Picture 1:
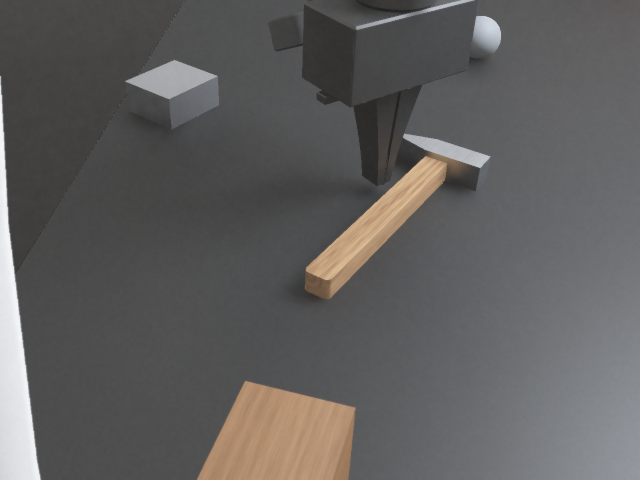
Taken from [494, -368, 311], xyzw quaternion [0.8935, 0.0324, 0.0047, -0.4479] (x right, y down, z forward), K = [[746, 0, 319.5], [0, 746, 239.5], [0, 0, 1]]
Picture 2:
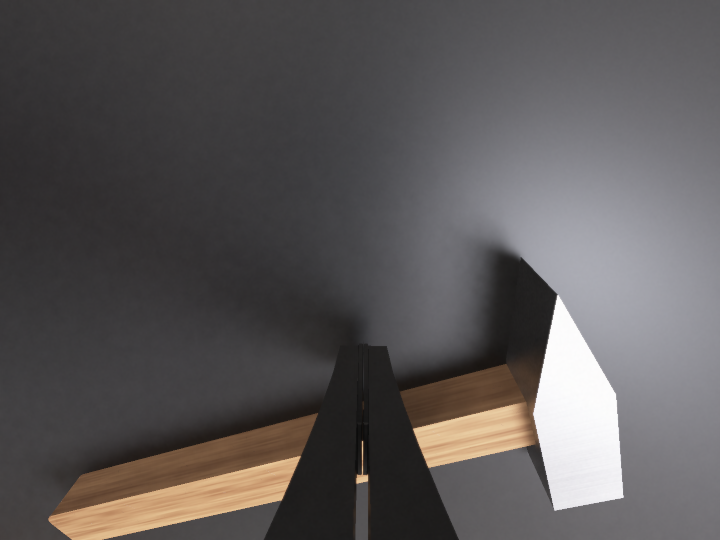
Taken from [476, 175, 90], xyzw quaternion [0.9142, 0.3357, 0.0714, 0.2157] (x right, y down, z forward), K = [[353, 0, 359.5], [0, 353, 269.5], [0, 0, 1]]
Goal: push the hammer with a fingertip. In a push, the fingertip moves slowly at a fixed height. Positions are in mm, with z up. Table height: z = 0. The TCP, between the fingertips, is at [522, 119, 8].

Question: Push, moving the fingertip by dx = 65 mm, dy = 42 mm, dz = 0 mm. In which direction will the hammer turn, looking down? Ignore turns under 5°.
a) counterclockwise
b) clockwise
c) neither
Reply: b

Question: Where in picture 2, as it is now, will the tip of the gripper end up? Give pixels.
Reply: [610, 395]

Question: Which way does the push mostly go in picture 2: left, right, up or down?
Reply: right
